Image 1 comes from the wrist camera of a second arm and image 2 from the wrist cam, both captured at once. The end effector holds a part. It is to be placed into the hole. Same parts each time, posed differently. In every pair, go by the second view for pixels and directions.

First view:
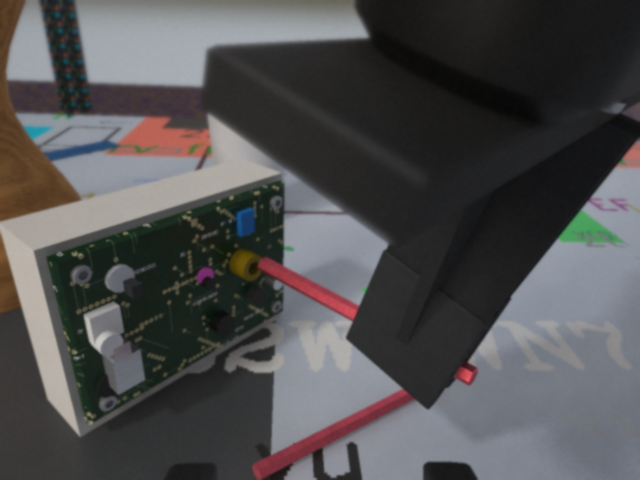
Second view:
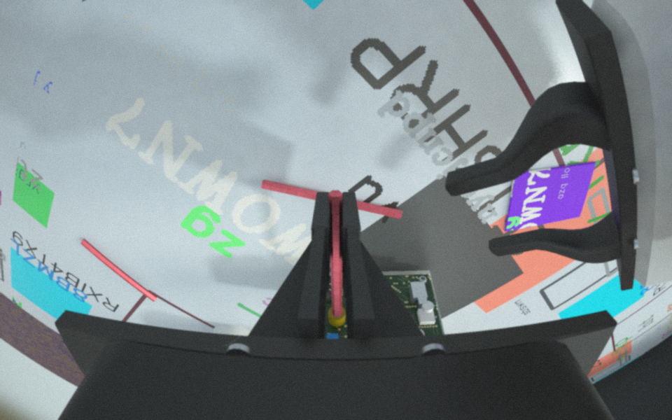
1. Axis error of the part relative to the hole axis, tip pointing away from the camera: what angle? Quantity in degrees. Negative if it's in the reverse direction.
-2
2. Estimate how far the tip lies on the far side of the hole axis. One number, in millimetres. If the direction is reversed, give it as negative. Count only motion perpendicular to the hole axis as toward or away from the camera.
-3.5
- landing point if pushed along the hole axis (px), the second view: (337, 318)

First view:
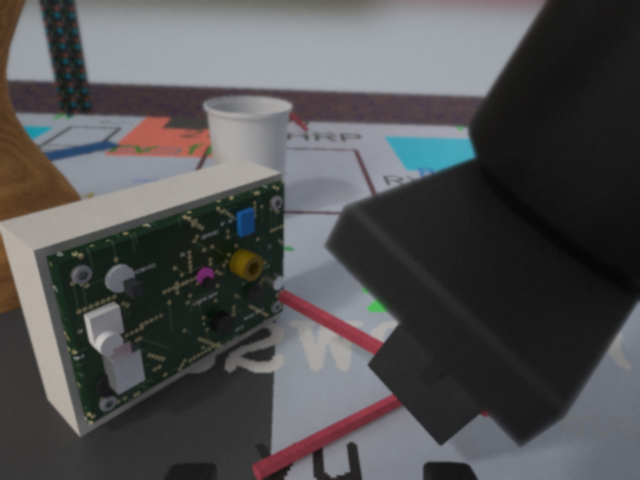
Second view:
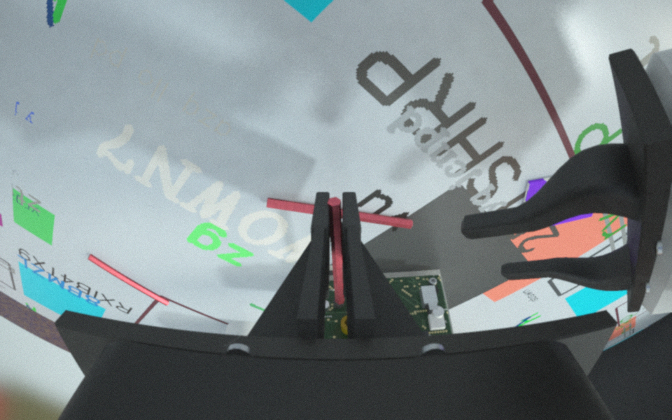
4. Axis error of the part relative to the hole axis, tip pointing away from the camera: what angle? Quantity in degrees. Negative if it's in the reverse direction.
0
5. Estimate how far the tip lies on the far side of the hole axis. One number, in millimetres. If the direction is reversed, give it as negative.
+8.4
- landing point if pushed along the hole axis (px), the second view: (340, 308)

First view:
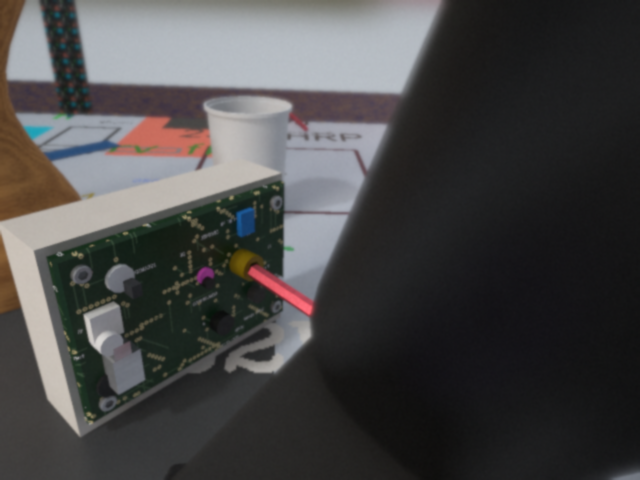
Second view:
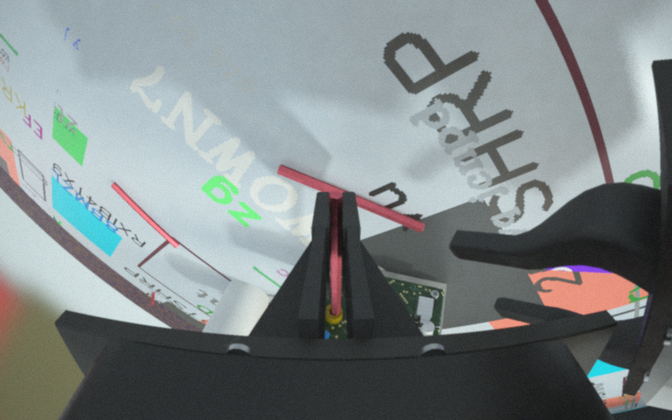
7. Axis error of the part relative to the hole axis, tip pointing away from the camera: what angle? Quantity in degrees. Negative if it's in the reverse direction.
-10
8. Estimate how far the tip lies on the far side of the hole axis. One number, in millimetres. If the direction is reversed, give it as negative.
-0.3
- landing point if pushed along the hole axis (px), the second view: (335, 311)
